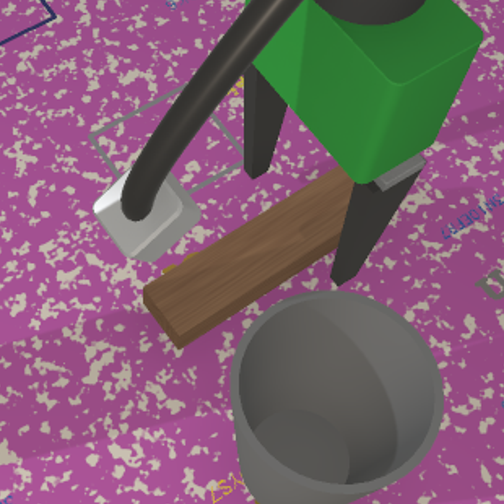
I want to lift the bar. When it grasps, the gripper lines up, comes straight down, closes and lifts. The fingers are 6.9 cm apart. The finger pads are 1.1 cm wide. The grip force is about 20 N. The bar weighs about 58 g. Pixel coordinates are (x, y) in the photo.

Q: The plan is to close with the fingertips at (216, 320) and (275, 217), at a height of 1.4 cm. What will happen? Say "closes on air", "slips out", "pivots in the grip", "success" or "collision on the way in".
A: collision on the way in
